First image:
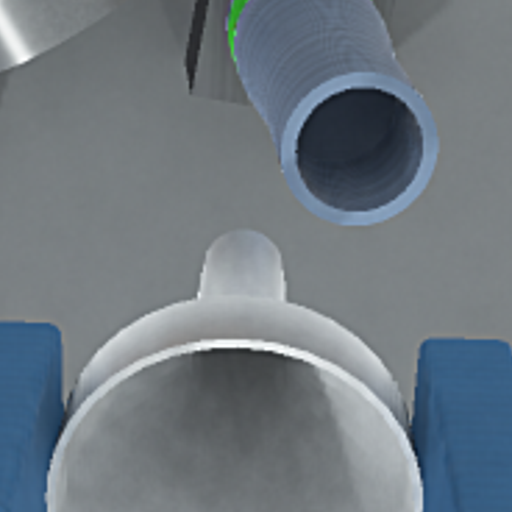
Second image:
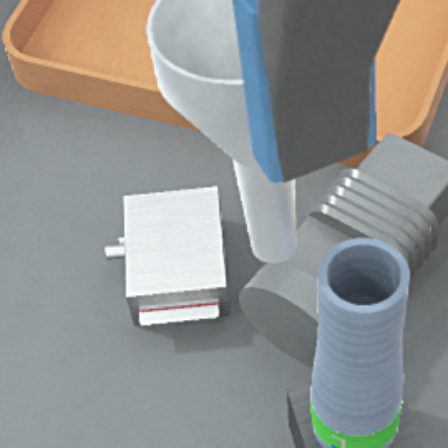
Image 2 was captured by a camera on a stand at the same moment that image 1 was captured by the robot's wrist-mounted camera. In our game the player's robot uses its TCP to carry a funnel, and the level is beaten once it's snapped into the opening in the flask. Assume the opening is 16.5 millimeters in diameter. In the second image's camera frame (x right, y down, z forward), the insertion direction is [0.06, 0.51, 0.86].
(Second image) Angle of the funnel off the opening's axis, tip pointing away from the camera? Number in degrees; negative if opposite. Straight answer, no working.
-5

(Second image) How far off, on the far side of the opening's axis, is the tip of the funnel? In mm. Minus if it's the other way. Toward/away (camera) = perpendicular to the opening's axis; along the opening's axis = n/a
+7

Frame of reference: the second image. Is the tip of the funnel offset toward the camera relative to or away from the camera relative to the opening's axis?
away
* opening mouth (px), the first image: [359, 150]
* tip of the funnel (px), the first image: [243, 265]
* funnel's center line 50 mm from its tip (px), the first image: [236, 452]
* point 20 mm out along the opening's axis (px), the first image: [385, 203]
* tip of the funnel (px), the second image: [274, 246]
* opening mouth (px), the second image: [363, 274]
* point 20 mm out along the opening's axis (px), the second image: [367, 218]
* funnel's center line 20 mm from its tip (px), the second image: [266, 182]
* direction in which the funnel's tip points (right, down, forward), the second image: [0.10, 0.58, 0.81]
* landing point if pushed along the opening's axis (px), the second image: [274, 251]
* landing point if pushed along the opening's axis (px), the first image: [242, 260]
